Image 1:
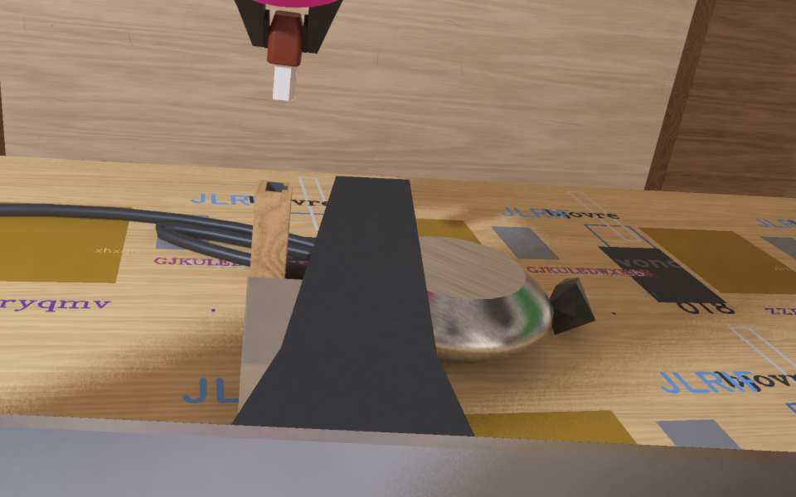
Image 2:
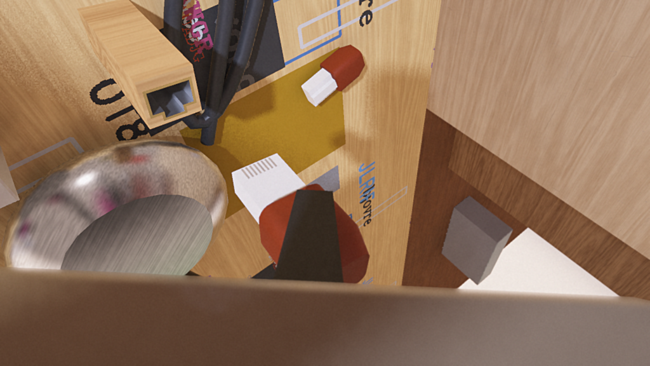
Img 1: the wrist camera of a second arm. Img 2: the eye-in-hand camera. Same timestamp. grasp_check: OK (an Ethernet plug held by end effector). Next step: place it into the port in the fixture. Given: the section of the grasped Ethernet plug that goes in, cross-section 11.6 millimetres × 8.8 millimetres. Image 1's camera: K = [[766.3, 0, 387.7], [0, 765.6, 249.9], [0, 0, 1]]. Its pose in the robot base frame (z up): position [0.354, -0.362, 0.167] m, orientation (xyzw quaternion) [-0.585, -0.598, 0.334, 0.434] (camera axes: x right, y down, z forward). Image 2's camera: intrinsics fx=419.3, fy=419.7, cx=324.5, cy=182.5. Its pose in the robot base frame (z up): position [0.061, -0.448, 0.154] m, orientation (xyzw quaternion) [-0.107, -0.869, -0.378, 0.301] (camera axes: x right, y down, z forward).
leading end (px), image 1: [281, 97]
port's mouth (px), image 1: [274, 186]
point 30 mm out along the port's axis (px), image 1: [279, 120]
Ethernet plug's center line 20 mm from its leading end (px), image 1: [285, 49]
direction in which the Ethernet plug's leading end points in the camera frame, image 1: [-0.14, 0.90, 0.42]
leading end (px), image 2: [255, 172]
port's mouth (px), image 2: [170, 97]
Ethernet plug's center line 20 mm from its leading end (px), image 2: [302, 229]
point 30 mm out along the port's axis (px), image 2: [221, 157]
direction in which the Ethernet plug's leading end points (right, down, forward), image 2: [-0.58, -0.61, 0.54]
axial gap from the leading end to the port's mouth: 39.0 mm
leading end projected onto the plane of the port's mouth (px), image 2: [184, 92]
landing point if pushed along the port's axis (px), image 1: [275, 183]

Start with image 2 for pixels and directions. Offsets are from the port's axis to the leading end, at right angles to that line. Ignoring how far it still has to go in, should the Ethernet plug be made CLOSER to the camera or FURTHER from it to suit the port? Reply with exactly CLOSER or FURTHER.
CLOSER

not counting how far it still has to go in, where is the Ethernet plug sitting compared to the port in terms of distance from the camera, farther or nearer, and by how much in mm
farther, 1.5 mm

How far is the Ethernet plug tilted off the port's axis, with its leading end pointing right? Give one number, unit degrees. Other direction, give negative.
2
